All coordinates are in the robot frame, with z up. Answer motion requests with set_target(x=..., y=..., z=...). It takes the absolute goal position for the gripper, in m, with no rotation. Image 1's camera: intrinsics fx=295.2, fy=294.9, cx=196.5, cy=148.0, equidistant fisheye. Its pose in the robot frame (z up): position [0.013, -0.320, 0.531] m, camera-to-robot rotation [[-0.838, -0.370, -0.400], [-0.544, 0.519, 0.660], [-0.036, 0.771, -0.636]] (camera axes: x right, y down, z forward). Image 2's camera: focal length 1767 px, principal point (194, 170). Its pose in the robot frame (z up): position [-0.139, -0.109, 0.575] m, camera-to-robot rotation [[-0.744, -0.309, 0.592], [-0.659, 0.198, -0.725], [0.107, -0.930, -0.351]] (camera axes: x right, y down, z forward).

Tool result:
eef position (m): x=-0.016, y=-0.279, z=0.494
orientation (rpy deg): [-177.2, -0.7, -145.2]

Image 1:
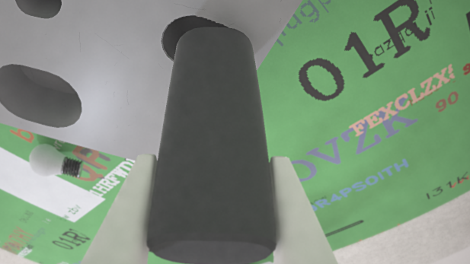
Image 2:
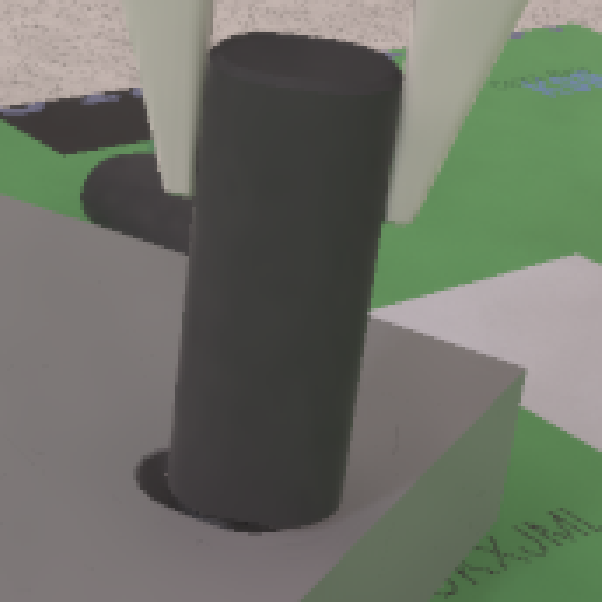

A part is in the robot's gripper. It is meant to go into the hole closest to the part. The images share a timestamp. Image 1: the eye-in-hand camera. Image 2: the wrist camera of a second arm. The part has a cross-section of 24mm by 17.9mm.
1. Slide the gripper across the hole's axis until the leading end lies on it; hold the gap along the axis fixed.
set_target(x=-0.012, y=-0.278, z=0.494)
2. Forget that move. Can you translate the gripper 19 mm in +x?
set_target(x=0.003, y=-0.279, z=0.494)
